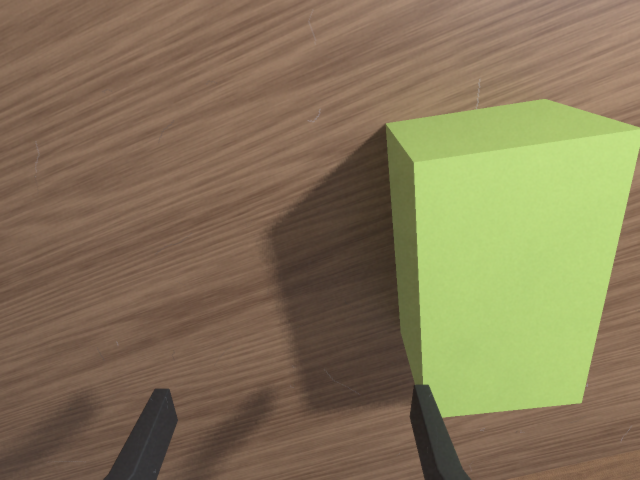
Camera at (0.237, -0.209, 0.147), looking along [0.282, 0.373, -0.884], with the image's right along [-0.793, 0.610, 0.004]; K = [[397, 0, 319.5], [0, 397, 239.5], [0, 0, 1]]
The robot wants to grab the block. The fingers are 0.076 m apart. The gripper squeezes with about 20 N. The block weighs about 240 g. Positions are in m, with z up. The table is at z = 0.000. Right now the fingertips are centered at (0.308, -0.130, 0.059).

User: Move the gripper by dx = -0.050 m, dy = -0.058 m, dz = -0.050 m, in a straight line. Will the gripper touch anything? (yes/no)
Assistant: yes

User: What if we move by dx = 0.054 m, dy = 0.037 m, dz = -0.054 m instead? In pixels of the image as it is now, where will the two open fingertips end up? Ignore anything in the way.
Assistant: (189, 402) and (337, 400)

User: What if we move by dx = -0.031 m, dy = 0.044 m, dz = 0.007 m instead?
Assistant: (334, 456) and (568, 453)

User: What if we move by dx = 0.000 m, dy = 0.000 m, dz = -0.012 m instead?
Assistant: (184, 376) and (404, 373)

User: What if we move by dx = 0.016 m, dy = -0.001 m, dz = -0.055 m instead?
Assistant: (186, 316) and (354, 314)

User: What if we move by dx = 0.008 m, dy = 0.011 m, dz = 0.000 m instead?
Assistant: (181, 432) and (408, 428)

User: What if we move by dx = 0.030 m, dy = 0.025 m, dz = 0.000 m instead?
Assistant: (167, 476) and (375, 473)

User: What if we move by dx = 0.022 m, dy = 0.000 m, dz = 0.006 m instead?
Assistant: (120, 450) and (356, 447)
